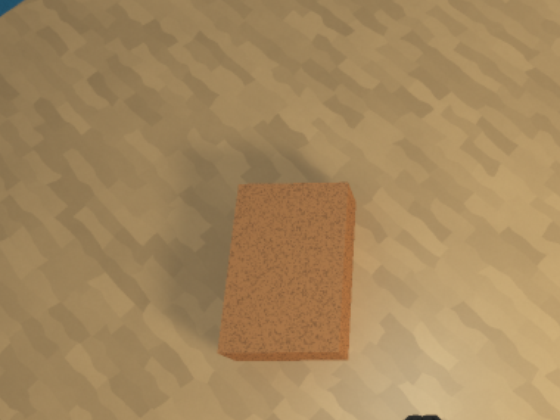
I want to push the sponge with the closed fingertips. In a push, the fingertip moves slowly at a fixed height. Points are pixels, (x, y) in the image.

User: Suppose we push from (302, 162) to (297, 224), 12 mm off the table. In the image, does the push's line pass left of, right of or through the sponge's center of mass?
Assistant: Through it

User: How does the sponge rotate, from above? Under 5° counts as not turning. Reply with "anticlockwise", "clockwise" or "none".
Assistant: none
